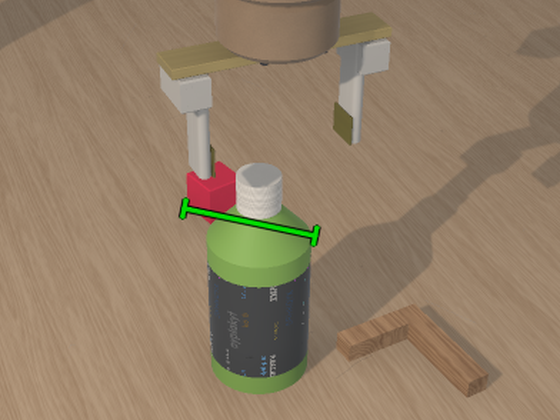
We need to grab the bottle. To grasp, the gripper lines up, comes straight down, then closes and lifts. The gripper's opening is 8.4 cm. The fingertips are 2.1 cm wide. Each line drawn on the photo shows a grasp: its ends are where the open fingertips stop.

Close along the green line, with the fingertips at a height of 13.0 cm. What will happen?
It slips out as the fingers close.
